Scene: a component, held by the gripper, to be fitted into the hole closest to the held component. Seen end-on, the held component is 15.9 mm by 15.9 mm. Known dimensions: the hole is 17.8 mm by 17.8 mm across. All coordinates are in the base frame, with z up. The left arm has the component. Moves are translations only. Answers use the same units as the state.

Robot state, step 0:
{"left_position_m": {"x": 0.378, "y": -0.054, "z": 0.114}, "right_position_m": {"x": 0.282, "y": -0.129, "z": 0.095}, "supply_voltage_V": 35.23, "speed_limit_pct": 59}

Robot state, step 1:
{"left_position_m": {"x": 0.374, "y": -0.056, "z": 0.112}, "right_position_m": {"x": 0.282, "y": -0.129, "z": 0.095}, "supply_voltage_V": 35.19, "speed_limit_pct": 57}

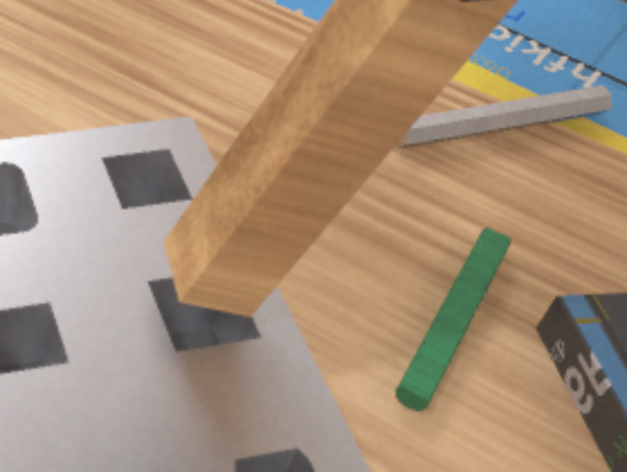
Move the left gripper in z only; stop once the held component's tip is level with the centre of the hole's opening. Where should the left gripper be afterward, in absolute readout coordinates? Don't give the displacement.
{"x": 0.374, "y": -0.056, "z": 0.105}
